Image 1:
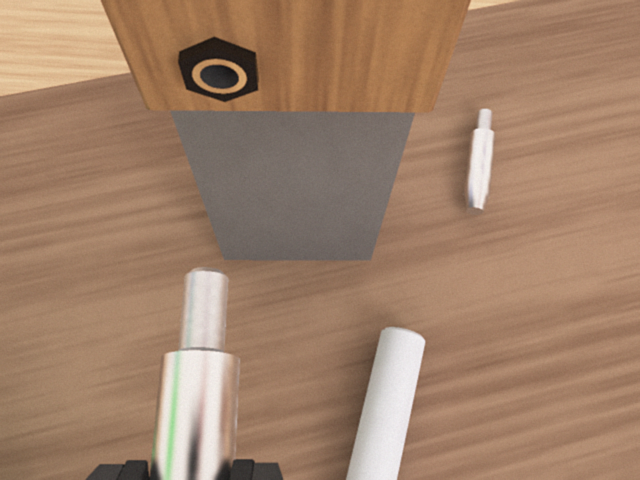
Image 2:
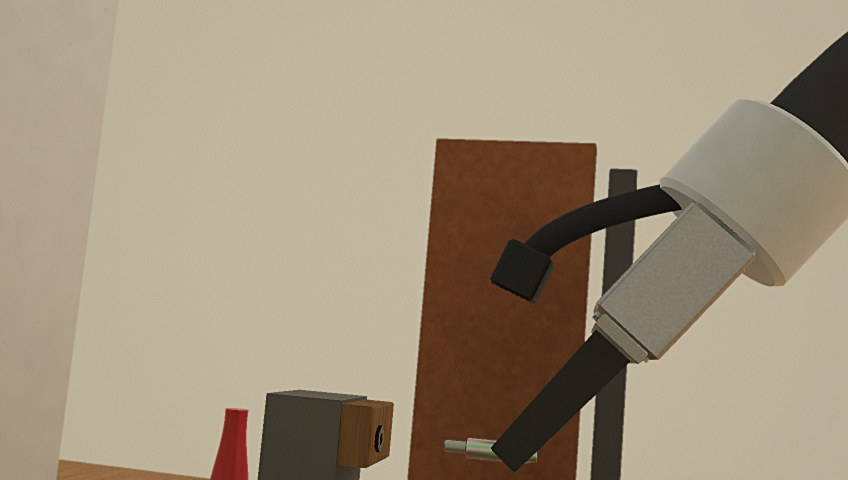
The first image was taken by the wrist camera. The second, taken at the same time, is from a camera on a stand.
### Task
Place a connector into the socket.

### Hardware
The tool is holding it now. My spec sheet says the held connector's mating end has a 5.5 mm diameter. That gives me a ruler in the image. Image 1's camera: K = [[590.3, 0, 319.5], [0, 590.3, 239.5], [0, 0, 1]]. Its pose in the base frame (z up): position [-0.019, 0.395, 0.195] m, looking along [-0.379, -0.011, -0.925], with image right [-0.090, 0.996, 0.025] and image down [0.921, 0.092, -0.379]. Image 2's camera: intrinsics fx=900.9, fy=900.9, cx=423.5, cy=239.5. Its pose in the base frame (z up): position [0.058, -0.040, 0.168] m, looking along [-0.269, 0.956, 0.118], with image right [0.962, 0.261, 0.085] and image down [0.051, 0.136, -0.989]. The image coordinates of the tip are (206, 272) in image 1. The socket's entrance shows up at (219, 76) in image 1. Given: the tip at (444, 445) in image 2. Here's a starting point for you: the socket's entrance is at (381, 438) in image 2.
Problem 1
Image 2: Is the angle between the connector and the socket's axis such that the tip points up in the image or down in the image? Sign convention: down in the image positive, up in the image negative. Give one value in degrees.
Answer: 0.0
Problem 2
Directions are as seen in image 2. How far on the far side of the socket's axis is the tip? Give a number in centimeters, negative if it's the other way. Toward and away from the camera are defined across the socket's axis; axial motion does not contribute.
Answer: 0.01
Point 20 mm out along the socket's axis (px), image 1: (211, 199)
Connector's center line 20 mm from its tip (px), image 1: (195, 437)
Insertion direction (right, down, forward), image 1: [-0.01, -0.93, 0.38]
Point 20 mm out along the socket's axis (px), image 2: (422, 443)
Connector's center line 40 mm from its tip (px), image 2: (529, 454)
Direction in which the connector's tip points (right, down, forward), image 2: [-0.98, -0.06, 0.18]
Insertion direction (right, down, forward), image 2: [-0.98, -0.06, 0.18]
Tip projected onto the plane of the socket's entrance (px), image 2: (381, 438)
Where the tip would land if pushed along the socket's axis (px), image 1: (220, 76)
